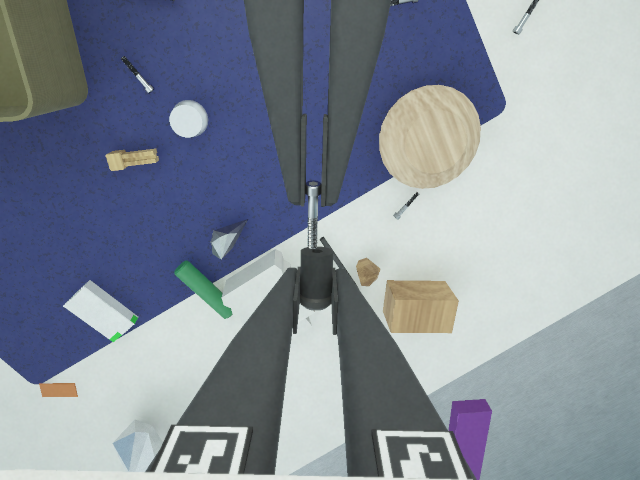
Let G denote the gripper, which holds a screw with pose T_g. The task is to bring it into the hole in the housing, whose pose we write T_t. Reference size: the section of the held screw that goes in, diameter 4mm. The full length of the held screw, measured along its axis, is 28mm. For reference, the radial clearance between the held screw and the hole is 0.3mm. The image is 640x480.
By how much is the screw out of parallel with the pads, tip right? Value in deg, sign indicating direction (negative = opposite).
0.2

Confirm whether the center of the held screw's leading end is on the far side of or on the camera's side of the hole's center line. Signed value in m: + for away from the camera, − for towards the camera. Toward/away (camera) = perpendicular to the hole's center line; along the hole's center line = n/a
-0.0007

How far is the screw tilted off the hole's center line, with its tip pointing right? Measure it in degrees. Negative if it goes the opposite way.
0.3

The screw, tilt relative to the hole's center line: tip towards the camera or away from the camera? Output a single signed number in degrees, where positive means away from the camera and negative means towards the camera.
17.4
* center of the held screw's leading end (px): (312, 246)
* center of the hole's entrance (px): (316, 251)
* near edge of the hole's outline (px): (316, 252)
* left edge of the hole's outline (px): (311, 251)
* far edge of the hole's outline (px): (316, 249)
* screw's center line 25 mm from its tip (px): (313, 191)
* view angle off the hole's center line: 72.0°
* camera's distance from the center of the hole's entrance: 17.3 cm
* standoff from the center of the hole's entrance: 0.0020 m
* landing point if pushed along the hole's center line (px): (312, 251)
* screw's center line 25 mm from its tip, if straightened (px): (313, 185)
